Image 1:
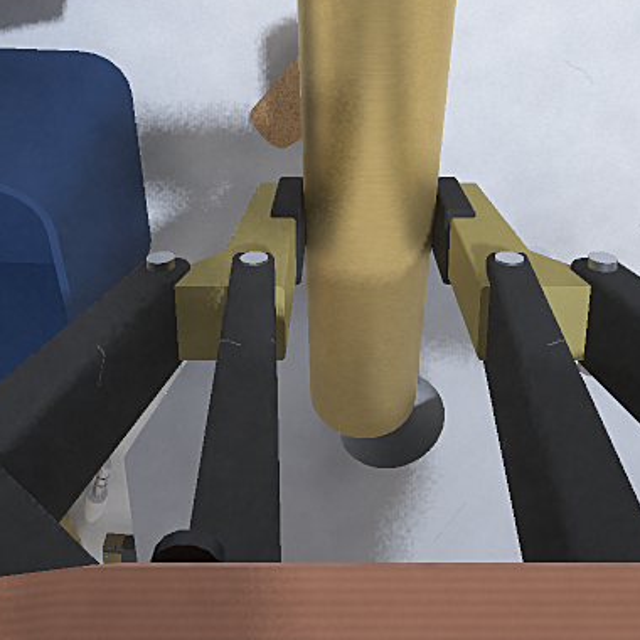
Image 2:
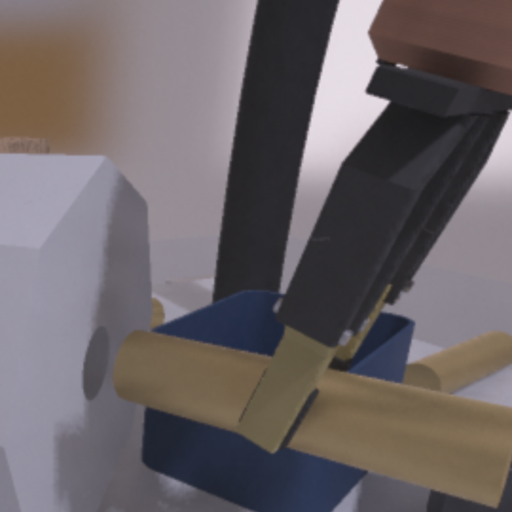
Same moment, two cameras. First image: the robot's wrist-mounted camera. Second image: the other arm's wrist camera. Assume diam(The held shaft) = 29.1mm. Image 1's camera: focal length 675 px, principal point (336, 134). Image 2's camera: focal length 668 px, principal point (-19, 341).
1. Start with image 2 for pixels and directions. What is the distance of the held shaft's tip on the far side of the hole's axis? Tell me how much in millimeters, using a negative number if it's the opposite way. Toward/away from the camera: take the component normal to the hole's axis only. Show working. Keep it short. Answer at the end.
Image 2: tip at (132, 364), hole at (96, 363)
Image 1: tip at (363, 389), hole at (390, 416)
Let g be the gap along the axis, d the offset away from image 2's camera, and s the offset downward in image 2
s ≈ -2.0 mm
In image 2 it looks 14.3 mm out along the axis: 0.95 g + 0.31 d = 14.3
In image 1 it looks -5.0 mm across the axis (right is positive): -0.84 d + 0.55 s = -5.0
Solving: g = 13.5 mm, d = 4.6 mm
=> 4.6
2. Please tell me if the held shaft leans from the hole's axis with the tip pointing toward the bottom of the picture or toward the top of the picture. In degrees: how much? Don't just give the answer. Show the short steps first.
Tip at (132, 364)
50 mm back along its center line: (256, 395)
If it were straight, that would be at (264, 387)
The difference has a component of 9.1 px toward the bottom of the picture
At about 2.76 px/mm, that's 9.1 / 2.76 = 3.3 mm
Its rear end leans asin(3.3 / 50) = 4° that way, so its tip points toward the top of the picture
=> 4° up
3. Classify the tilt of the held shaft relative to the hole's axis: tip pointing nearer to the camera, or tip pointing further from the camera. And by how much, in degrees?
13° further
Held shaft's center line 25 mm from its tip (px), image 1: (365, 327)
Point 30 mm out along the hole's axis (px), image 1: (368, 346)
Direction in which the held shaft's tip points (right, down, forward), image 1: [0.00, 0.84, 0.55]
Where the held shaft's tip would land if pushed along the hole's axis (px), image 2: (100, 359)
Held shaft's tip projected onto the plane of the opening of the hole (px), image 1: (373, 419)
